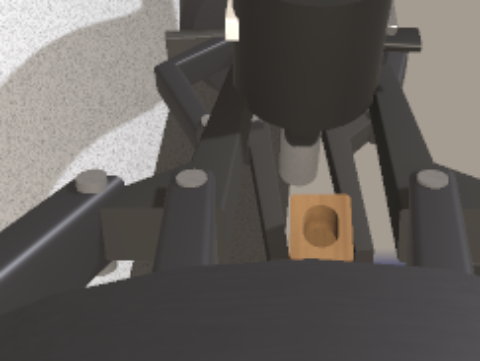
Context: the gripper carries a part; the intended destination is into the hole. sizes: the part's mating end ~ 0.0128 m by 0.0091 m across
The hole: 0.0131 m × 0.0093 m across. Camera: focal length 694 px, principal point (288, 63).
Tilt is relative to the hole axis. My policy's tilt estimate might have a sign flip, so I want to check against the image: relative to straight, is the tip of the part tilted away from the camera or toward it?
The tip is tilted toward the camera.
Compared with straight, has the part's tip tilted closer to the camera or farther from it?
Closer to the camera.
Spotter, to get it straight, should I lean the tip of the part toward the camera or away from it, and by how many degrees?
Away from the camera, 2.6°
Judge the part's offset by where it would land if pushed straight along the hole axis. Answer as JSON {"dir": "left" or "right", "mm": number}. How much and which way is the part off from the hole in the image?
{"dir": "left", "mm": 6.2}
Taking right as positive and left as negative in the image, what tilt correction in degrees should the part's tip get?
2.3°
